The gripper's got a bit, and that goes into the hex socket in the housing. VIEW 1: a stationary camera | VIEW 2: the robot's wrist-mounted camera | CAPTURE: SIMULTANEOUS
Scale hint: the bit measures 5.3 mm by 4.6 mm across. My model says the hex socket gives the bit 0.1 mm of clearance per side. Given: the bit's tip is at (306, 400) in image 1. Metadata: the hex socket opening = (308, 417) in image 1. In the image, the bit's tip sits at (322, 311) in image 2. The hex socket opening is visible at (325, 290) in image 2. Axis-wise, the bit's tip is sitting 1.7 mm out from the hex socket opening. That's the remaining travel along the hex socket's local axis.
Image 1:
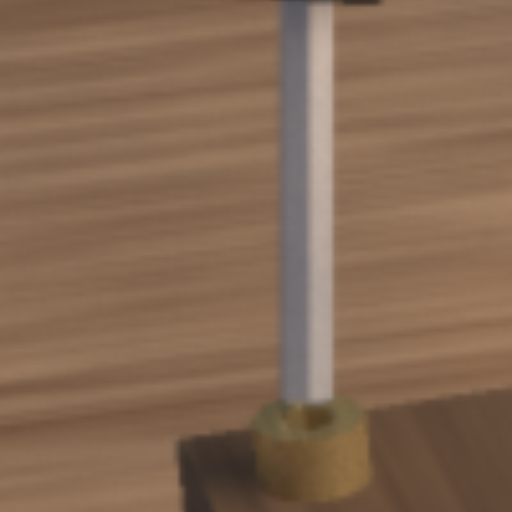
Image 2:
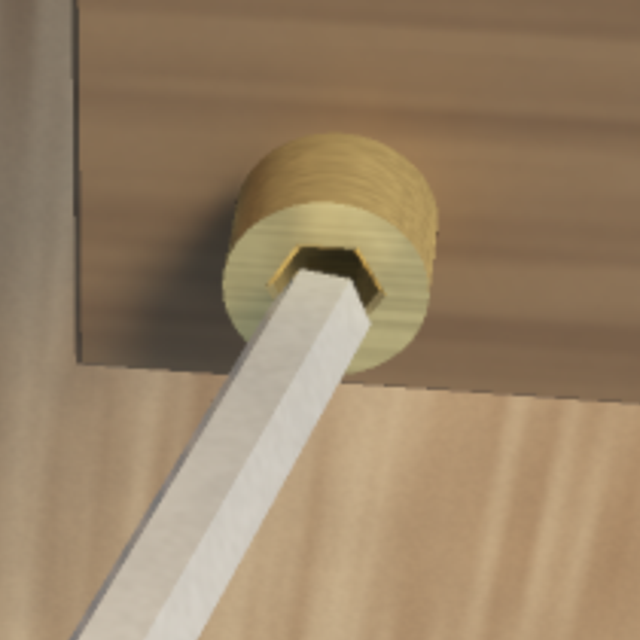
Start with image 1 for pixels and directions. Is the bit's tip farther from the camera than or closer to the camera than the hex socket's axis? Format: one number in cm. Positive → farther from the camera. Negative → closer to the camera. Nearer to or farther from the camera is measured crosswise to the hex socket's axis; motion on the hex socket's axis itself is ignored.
0.0

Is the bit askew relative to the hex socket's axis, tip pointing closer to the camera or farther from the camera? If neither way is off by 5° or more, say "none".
Closer

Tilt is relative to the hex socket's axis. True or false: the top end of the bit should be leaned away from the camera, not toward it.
False

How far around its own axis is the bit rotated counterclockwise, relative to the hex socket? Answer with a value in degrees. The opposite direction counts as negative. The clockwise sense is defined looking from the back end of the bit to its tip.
-2
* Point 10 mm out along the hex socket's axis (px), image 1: (298, 319)
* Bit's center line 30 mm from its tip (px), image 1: (305, 84)
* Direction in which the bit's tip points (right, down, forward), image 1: [-0.03, 0.96, 0.29]
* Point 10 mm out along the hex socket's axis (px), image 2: (307, 407)
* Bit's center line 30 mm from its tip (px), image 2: (147, 614)
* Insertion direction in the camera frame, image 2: [0.16, -0.72, 0.68]
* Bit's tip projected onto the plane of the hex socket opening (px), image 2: (325, 291)
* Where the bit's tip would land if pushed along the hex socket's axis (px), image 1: (307, 417)

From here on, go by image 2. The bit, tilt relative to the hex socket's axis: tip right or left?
Right
